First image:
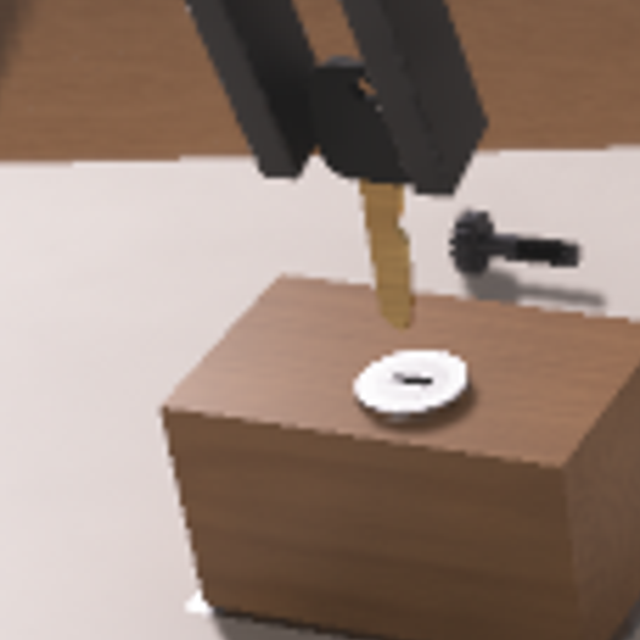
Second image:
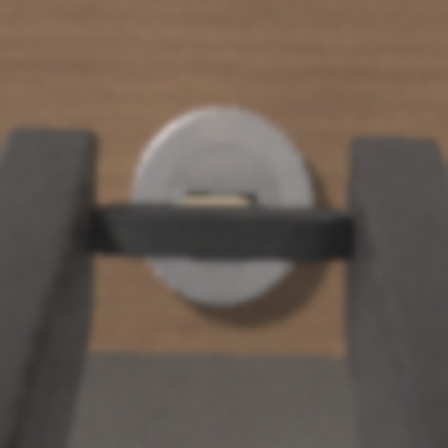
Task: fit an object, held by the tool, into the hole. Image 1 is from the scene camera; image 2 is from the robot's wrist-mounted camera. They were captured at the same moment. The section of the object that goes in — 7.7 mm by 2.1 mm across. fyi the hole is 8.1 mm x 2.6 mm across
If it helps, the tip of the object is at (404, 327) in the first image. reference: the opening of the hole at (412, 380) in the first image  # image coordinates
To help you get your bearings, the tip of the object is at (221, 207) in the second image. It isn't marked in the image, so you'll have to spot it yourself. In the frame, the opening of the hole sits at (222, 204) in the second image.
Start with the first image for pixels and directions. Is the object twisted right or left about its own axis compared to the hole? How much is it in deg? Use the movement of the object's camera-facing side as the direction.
0.0°
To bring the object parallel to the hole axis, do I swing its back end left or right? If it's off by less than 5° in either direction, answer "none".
none
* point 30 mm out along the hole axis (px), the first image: (388, 230)
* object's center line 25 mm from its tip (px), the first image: (383, 200)
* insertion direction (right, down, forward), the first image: [0.12, 0.71, 0.69]
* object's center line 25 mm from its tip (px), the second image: (221, 220)
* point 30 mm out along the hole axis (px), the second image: (221, 218)
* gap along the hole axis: 10.8 mm
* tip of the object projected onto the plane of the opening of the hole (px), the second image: (222, 202)
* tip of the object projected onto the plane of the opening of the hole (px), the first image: (412, 379)
